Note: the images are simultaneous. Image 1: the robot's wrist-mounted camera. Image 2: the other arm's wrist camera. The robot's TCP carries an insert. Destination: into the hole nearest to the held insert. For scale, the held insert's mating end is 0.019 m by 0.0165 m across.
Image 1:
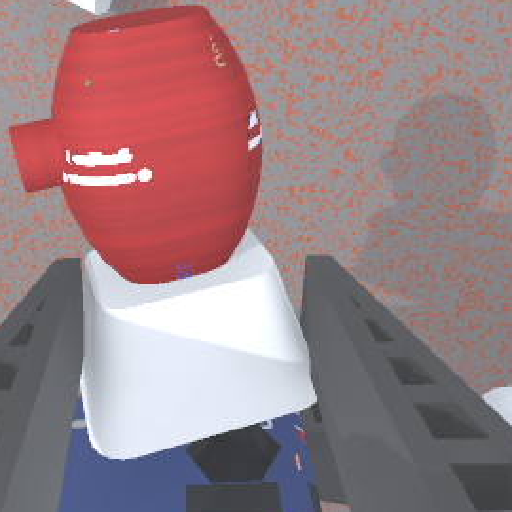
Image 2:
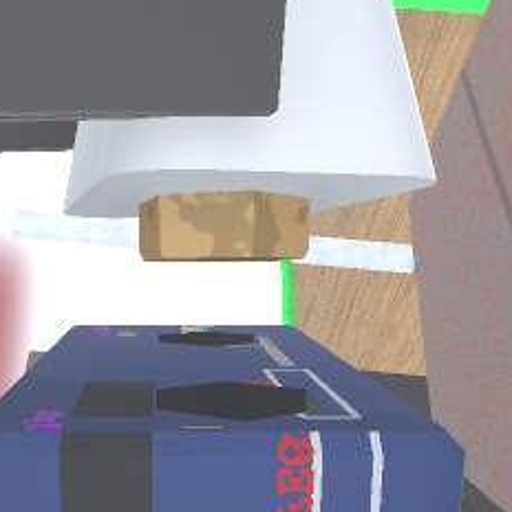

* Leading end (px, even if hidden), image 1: (197, 400)
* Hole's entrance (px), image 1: (233, 448)
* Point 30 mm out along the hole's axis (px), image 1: (229, 327)
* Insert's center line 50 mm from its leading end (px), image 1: (158, 150)
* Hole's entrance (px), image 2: (236, 398)
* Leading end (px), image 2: (221, 260)
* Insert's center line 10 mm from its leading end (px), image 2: (221, 167)
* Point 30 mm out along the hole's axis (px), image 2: (242, 100)
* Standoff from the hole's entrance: 14.4 mm
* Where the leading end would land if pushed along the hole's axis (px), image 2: (219, 386)
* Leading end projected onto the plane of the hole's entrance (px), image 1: (200, 454)

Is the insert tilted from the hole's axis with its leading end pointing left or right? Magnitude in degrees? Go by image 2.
Right, 1 degree

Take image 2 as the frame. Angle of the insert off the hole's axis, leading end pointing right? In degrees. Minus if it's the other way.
1

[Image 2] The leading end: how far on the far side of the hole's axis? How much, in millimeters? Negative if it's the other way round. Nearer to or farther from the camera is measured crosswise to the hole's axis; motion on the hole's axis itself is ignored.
6.4

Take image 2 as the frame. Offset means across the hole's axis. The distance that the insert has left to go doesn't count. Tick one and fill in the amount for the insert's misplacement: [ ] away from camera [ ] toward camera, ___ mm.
Away from camera, 6.4 mm

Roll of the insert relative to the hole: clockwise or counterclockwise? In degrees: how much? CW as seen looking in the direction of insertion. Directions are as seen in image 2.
Counterclockwise, 14 degrees

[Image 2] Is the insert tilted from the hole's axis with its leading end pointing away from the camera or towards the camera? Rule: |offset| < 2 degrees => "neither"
Towards

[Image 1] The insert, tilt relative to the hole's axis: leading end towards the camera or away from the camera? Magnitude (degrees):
Away, 1 degree

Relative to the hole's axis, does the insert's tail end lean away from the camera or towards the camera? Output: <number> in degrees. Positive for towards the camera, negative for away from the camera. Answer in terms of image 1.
1
